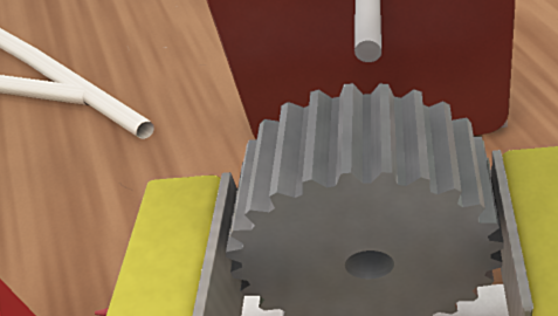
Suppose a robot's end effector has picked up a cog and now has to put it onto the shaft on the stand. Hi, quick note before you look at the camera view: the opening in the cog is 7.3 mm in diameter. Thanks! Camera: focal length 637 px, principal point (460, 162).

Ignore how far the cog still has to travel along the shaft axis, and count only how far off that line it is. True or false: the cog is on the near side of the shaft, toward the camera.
False
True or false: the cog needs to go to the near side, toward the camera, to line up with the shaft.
True
